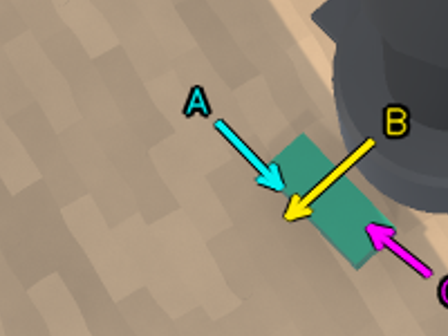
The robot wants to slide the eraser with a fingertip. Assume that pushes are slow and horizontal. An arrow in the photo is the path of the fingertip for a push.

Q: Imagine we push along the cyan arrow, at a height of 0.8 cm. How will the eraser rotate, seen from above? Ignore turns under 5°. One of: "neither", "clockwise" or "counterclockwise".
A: counterclockwise
